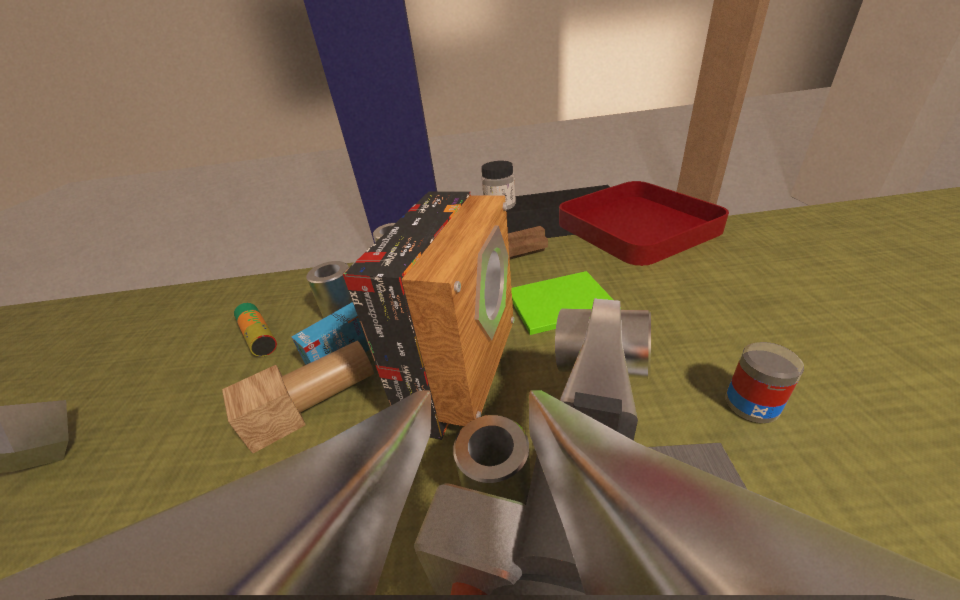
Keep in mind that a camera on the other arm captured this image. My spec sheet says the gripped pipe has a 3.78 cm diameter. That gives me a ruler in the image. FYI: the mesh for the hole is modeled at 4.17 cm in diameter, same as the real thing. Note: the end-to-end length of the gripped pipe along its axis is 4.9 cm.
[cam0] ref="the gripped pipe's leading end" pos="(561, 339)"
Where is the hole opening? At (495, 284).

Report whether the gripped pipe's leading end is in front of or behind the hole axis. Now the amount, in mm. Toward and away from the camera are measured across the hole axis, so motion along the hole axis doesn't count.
Hard to tell from this view: somewhere between 0 mm and 11 mm behind. I'd look again from closer, or from another side.

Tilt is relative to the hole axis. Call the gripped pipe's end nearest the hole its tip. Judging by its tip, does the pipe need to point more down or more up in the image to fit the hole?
up

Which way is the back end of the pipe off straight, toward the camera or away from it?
Toward the camera, by 6.4°.

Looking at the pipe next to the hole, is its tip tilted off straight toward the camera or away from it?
Its tip is tilted off away from the camera.
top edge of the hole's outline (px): (498, 251)
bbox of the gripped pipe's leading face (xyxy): [555, 308, 567, 371]
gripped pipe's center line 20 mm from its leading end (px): (596, 341)
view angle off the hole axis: 75.2 degrees
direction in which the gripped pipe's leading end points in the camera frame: [-0.92, -0.01, 0.39]
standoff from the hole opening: 44 mm
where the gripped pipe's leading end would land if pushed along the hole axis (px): (492, 331)
